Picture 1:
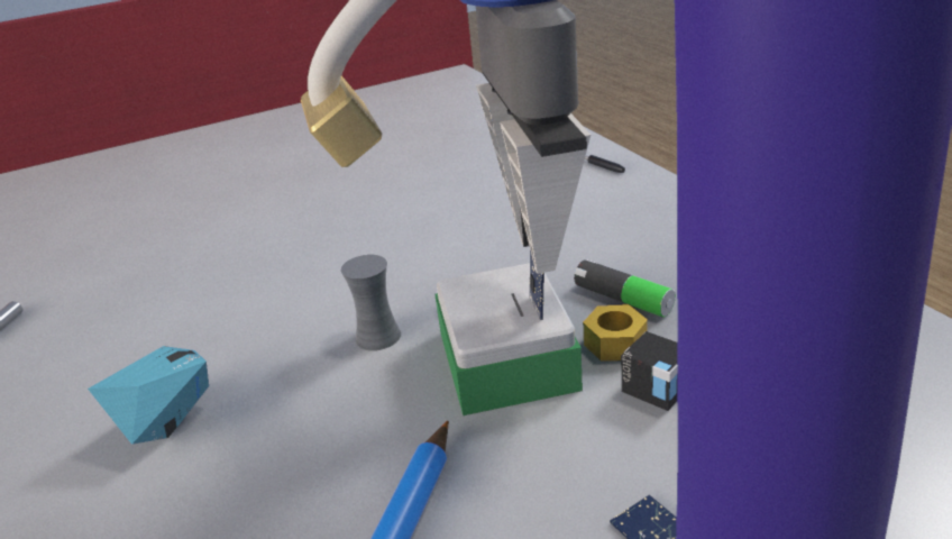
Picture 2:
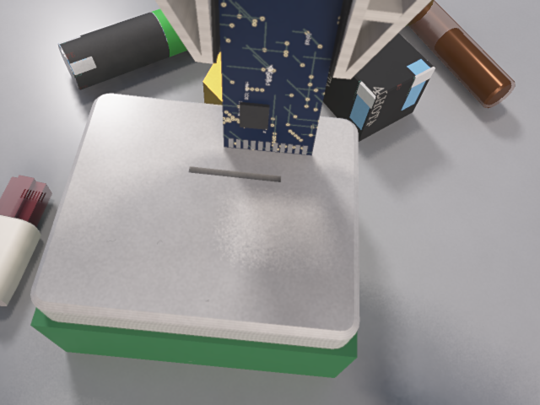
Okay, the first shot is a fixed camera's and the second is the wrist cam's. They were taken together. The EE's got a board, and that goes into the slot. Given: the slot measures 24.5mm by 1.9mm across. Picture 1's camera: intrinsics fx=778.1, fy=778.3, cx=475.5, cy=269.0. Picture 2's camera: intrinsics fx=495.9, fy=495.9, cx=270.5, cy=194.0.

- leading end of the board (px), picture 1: (536, 308)
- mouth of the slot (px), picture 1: (517, 304)
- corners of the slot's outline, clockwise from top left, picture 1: (510, 293), (513, 293), (524, 316), (520, 316)
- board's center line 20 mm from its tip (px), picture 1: (536, 277)
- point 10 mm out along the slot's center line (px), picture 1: (516, 289)
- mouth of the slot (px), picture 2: (235, 174)
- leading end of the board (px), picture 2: (268, 149)
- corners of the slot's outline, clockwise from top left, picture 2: (189, 166), (281, 176), (280, 182), (188, 172)
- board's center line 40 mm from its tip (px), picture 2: (278, 26)
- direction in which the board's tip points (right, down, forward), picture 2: [-0.06, 0.56, 0.82]
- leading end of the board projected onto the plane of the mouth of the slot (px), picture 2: (267, 150)
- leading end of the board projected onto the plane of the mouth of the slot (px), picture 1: (536, 309)
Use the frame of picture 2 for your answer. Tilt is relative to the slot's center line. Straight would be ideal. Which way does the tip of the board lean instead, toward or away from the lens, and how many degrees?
Toward the lens, 5°
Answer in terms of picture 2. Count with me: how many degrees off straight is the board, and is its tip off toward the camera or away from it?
5 degrees, toward the camera.
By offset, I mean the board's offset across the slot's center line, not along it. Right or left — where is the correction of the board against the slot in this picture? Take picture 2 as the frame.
Left
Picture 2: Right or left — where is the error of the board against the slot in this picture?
Right
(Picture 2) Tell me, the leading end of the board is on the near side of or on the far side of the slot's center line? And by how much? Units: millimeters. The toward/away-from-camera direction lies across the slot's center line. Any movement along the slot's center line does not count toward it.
far side, 8.4 mm
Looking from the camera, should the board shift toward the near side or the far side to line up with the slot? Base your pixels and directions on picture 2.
Near side
